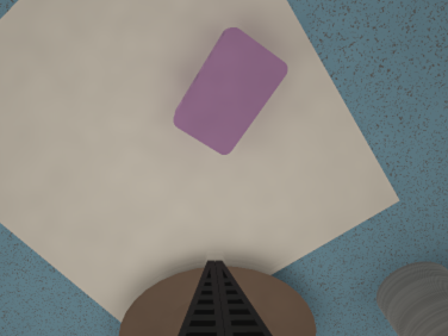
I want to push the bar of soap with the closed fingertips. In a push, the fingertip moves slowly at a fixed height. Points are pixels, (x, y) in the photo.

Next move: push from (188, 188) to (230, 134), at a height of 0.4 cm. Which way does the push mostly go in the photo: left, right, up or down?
up

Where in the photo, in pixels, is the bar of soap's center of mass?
(227, 93)

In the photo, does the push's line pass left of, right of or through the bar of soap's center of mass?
Right of it

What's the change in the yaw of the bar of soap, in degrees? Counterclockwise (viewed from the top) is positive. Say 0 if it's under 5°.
16
